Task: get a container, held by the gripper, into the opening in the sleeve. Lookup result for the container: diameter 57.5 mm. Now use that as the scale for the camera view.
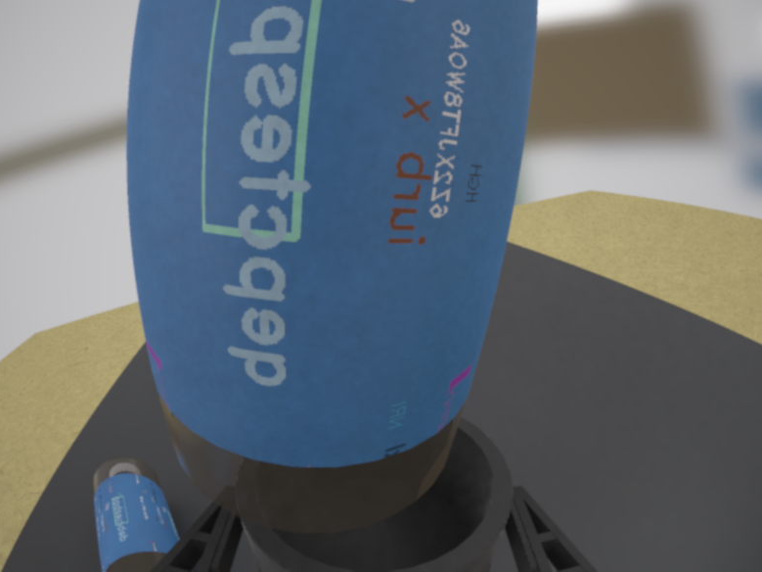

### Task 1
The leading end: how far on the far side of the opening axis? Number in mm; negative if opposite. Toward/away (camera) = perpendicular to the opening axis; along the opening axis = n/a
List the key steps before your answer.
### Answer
Leading end at (311, 417), opening at (374, 470)
Gap along the axis ≈ 21.4 mm
Pushed straight in, it lands at (319, 486)
Its miss has a component of 13.0 px to the near side
Scale that way ≈ 2.84 px/mm
Offset = 13.0 / 2.84 = 4.6 mm
Final answer: -4.6
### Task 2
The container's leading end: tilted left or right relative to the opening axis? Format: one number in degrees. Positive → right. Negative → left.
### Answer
-5
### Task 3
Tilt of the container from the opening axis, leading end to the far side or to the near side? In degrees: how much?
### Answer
Far side, 6°
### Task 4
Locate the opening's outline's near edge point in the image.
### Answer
(389, 571)
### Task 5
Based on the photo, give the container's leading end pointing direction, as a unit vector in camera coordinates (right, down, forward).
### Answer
[-0.10, 0.93, 0.36]
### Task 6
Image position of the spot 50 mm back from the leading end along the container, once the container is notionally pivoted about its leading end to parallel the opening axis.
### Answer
(296, 162)
